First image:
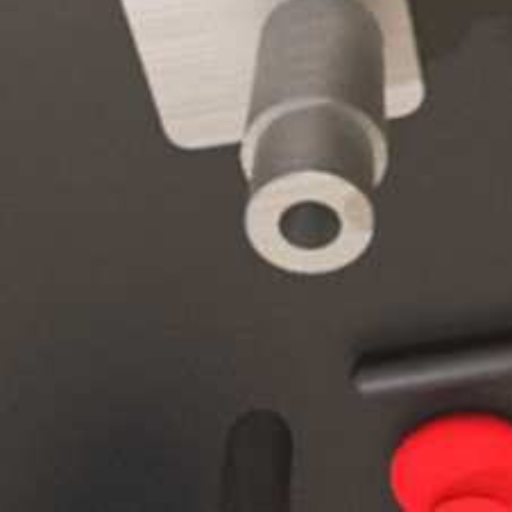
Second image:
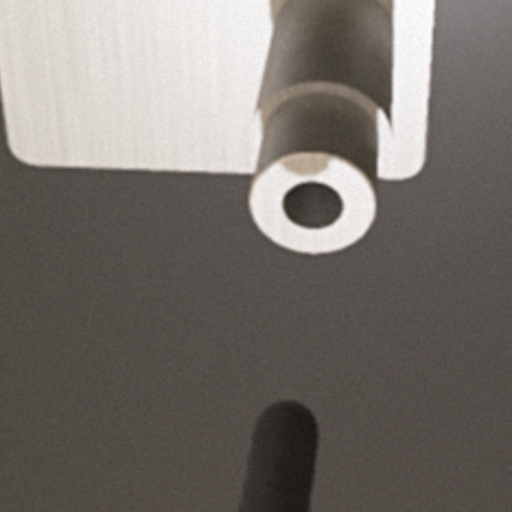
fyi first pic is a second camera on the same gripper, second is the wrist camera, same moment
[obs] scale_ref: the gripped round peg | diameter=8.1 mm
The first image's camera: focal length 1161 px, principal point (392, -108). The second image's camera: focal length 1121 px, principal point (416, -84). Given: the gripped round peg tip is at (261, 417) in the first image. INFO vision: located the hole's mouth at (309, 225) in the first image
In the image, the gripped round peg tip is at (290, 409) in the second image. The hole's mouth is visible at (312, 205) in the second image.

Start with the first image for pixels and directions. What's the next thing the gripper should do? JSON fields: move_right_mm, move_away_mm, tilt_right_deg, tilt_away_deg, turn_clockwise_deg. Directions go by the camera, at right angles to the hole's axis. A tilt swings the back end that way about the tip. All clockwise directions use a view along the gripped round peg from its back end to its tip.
{"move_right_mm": 4.4, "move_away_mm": -1.1, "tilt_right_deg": -1, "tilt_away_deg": 2, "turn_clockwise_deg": 0}
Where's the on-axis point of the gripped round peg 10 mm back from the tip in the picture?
(255, 489)
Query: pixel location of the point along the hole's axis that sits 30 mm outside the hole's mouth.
(299, 393)
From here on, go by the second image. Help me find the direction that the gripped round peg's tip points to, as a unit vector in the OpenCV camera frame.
[0.03, -0.42, 0.91]
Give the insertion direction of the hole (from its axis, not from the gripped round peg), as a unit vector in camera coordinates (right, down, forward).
[0.00, -0.44, 0.90]
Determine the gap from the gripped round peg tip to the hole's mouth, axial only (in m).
0.0329 m
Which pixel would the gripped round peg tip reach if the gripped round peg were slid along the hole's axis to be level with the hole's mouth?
(311, 228)
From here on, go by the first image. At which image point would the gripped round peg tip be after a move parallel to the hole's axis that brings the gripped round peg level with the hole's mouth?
(279, 229)
